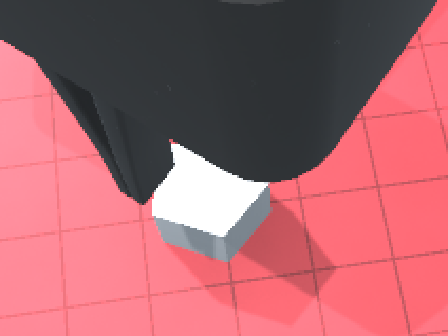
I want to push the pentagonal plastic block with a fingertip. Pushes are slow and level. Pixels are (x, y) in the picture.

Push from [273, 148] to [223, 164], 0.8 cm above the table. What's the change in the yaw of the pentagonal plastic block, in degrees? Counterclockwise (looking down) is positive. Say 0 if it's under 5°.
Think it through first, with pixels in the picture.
In the picture, it goes mostly left.
The center of mass is at [209, 196]. Projected to the push's height, it's at [211, 203].
The push's line passes above the center of mass.
Pushing left, above the center of mass, turns it counterclockwise.
Answer: 25
